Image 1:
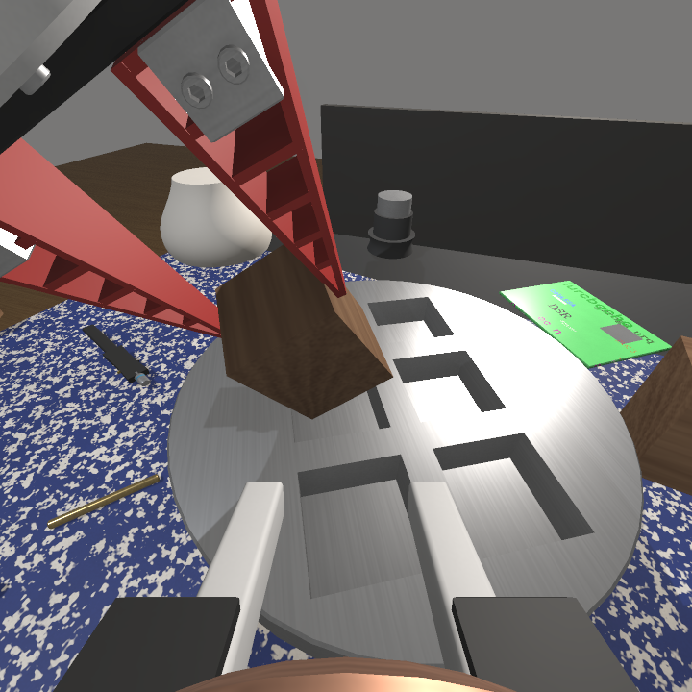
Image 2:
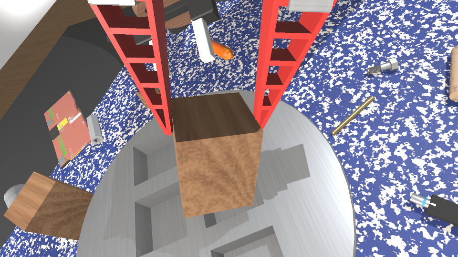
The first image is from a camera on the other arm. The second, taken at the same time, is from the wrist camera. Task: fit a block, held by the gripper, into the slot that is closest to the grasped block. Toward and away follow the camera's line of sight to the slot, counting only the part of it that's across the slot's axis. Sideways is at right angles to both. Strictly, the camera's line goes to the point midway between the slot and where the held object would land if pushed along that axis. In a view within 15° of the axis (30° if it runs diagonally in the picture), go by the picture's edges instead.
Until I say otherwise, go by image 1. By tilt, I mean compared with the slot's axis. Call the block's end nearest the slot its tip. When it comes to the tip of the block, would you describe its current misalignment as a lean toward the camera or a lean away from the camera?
Away

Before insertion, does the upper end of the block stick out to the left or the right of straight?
left

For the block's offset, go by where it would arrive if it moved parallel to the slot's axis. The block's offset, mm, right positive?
1.9 mm

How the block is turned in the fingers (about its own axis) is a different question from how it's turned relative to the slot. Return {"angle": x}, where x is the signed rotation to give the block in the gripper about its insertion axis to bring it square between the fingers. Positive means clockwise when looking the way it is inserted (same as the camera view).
{"angle": 12}

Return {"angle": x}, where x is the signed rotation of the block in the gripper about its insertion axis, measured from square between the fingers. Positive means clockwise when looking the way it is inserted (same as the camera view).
{"angle": -12}

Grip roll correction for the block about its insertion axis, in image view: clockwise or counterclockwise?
clockwise

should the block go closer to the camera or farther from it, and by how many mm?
closer to the camera, 5.6 mm

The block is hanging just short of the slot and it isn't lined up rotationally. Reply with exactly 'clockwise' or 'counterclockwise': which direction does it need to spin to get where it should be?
clockwise

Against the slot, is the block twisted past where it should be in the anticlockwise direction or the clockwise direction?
anticlockwise
